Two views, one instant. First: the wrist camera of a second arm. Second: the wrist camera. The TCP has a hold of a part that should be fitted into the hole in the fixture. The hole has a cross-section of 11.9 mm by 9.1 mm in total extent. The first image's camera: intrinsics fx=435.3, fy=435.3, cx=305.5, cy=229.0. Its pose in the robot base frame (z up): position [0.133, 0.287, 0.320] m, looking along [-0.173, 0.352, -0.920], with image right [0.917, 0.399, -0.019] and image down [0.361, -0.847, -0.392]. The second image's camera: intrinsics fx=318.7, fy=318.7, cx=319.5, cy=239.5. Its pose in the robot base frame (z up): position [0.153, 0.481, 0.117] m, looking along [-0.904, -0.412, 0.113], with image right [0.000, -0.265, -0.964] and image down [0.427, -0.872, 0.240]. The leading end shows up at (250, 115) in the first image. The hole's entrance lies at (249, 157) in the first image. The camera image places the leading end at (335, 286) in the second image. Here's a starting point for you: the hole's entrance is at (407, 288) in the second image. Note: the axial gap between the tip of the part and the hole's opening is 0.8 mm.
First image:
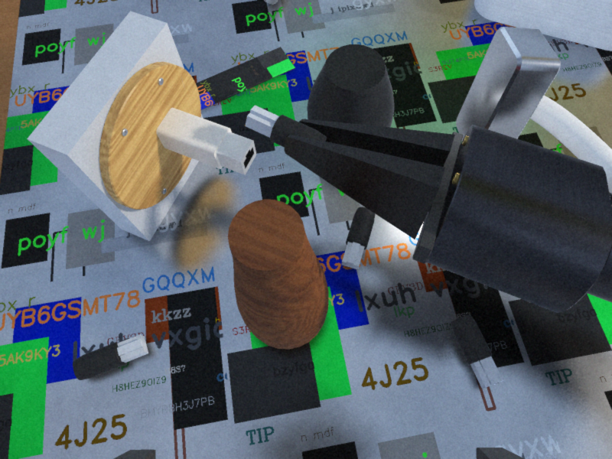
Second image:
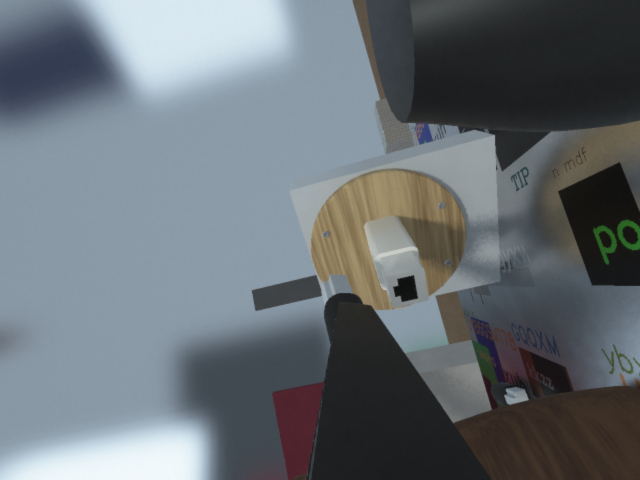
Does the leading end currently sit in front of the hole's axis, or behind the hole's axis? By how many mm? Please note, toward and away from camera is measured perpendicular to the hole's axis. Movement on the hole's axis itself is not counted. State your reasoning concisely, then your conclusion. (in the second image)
The second image: leading end at (335, 286), hole at (407, 288)
The first image: leading end at (250, 115), hole at (249, 157)
Let g be the gap along the axis, d the offset away from the second image's camera, and s the offset to the right in the second image
s ≈ -28.2 mm
In the second image it looks -11.1 mm out along the axis: 0.6 g + 0.79 d + 0.14 s = -11.1
In the first image it looks -6.5 mm out along the axis: 0.94 g - 0.15 d + 0.31 s = -6.5
Solving: g = 0.8 mm, d = -9.7 mm
So: 9.7 mm in front
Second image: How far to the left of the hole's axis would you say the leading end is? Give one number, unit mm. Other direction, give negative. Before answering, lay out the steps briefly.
Leading end at (335, 286), hole at (407, 288)
Gap along the axis ≈ 0.8 mm
Pushed straight in, it lands at (335, 285)
Its miss has a component of 69.3 px to the left
Scale that way ≈ 2.46 px/mm
Offset = 69.3 / 2.46 = 28.2 mm
So: 28.2
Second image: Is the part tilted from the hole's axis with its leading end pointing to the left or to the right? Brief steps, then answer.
Leading end at (335, 286)
10 mm back along its center line: (340, 301)
If it were straight, that would be at (336, 301)
The difference has a component of 3.6 px to the right
At about 2.63 px/mm, that's 3.6 / 2.63 = 1.4 mm
Its tail end leans asin(1.4 / 10) = 8° that way, so its leading end points to the left
So: left
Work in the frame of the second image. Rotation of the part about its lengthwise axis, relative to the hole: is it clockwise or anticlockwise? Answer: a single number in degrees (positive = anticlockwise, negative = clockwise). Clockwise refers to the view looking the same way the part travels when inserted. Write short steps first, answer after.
Across its leading end, its midline runs from (324, 286) to (345, 287)
Matched to the hole, that would run from (325, 290) to (345, 283)
So it's rolled about 23° clockwise
So: -23
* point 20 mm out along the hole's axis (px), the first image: (279, 169)
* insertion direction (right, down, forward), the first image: [-0.92, -0.36, 0.17]
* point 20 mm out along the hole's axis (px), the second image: (421, 320)
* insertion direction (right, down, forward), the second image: [0.00, -0.43, 0.90]
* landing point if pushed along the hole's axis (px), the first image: (249, 115)
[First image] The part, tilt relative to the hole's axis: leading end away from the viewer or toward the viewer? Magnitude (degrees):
6° toward
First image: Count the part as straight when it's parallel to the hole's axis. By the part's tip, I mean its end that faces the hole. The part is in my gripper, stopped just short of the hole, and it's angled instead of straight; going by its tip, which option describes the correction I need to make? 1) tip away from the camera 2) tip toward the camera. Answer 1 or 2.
1
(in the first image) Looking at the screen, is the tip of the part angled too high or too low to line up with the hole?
Too high
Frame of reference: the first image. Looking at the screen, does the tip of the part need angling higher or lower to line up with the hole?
Lower
